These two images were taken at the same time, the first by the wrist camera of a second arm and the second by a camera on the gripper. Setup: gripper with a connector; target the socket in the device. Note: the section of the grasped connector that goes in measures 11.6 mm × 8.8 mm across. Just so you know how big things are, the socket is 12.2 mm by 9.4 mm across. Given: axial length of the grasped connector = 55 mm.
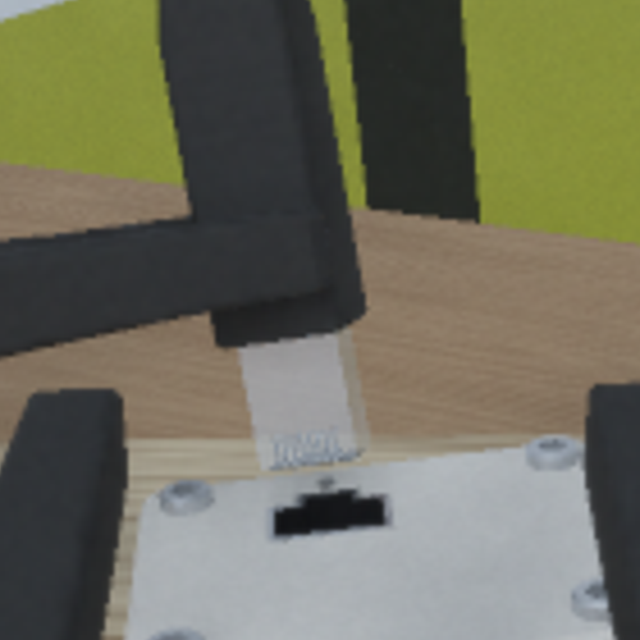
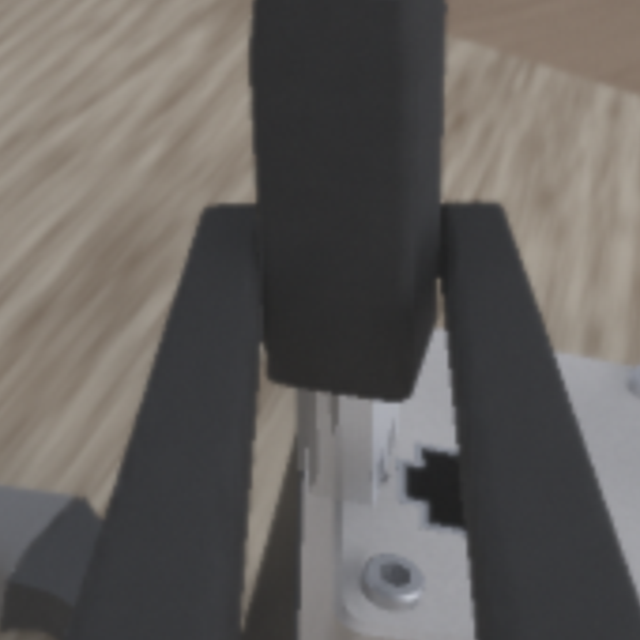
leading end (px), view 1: (316, 460)
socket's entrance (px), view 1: (329, 517)
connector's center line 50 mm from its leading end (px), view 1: (237, 23)
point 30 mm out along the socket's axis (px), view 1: (296, 259)
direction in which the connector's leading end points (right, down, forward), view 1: [0.17, 0.97, 0.16]
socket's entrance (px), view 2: (457, 490)
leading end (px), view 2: (355, 463)
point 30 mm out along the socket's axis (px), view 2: (541, 254)
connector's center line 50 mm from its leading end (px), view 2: (350, 19)
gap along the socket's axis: 1.9 mm
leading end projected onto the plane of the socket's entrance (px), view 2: (351, 477)
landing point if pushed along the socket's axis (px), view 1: (318, 474)
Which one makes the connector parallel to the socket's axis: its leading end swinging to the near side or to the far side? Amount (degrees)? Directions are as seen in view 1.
far side, 14 degrees
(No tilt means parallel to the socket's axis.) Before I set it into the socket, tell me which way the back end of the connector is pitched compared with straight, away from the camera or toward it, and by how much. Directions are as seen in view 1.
Away from the camera by 14°
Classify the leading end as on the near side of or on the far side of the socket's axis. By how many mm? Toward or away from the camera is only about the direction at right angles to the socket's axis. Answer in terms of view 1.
far side, 11.6 mm
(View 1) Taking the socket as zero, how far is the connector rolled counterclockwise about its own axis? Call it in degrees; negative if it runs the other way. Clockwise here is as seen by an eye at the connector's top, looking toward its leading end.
-14
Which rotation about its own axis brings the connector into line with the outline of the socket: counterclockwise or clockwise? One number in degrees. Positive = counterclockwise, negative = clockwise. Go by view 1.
14
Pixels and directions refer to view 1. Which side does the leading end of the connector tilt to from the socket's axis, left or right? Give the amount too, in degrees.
right, 3 degrees
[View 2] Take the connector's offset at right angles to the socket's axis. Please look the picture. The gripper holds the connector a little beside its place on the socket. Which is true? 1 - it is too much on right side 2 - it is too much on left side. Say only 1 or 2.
2
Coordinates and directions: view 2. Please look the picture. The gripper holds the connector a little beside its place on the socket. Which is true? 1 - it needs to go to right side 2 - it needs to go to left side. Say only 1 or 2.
1
